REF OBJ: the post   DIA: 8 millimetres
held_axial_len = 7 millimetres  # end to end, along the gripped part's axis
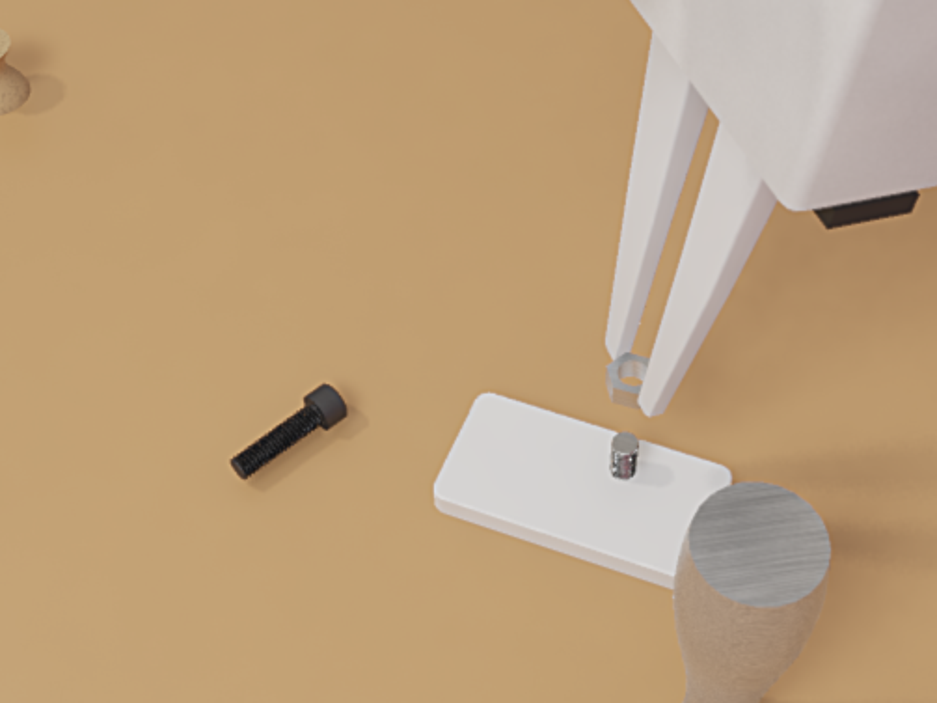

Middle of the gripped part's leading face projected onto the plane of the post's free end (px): [626, 439]
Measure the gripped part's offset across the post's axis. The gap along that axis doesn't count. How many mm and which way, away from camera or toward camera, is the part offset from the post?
1 mm away from the camera.
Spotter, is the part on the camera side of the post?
No
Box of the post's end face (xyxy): [611, 431, 638, 454]
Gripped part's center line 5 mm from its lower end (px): [632, 377]
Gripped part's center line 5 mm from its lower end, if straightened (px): [632, 378]
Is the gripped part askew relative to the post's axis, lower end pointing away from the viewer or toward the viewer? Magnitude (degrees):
Toward, 2.5 deg
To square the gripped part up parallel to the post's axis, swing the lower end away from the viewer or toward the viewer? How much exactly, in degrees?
Away, 2.5 deg
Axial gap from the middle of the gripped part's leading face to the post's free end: 2.5 cm
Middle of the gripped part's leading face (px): [631, 388]
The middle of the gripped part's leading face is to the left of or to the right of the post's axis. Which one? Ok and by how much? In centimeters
0.0 cm
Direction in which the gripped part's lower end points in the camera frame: [-0.04, 0.67, 0.74]
